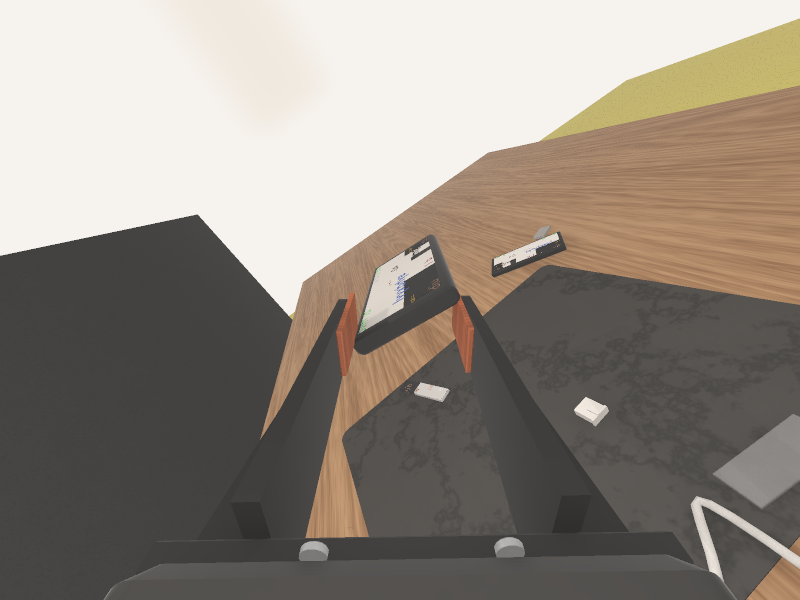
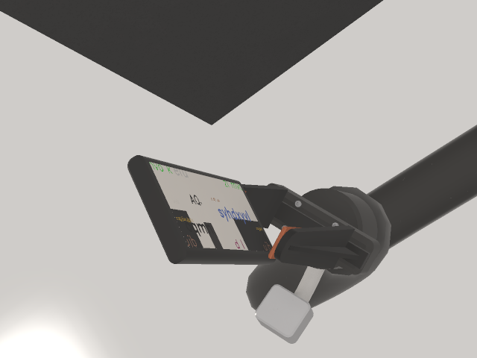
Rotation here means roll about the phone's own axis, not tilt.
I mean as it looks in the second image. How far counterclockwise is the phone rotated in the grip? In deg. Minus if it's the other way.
-31
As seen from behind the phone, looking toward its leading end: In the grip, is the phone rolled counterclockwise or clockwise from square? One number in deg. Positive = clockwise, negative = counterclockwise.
-31
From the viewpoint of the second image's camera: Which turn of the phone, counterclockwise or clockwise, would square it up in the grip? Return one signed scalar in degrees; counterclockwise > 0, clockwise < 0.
31
